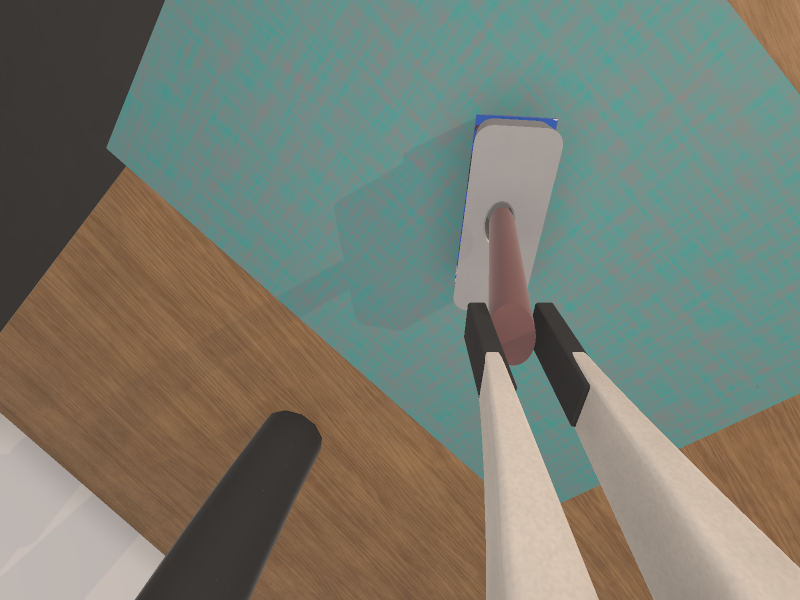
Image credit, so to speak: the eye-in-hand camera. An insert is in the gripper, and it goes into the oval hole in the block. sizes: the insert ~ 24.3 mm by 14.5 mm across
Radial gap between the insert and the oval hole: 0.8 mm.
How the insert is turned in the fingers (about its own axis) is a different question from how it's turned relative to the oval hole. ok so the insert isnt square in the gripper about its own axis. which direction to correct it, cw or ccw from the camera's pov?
cw

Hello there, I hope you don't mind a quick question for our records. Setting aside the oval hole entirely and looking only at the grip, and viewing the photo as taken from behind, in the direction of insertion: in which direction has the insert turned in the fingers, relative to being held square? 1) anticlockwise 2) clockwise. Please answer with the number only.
1

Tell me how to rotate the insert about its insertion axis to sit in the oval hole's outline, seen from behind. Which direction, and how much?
Clockwise, 13.6 degrees

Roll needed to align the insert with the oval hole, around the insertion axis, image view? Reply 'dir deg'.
cw 13.6

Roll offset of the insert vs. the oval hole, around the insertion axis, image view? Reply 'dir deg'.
ccw 13.6

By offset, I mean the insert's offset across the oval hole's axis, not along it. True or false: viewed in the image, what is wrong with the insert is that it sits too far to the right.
True

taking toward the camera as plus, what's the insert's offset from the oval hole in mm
+2 mm

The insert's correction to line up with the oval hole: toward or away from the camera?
Away

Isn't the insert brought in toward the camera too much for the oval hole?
Yes
